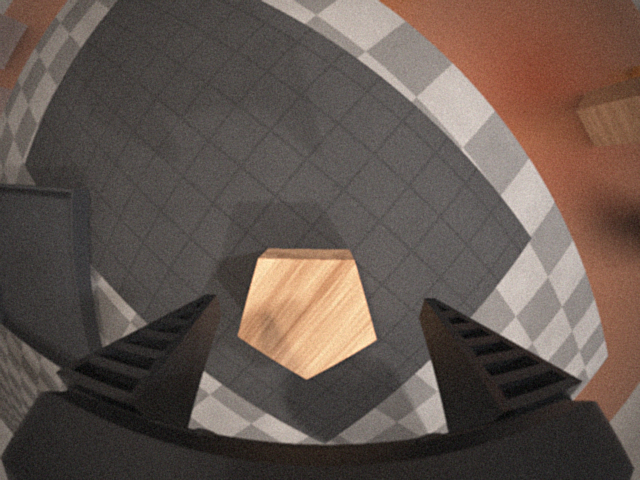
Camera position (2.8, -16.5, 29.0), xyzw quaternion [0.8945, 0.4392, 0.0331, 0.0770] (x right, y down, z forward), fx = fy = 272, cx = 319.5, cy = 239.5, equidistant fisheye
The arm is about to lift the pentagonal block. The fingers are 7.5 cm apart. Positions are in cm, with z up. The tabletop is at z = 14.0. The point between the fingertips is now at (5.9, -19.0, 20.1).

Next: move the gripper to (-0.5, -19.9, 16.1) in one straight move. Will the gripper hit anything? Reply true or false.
false
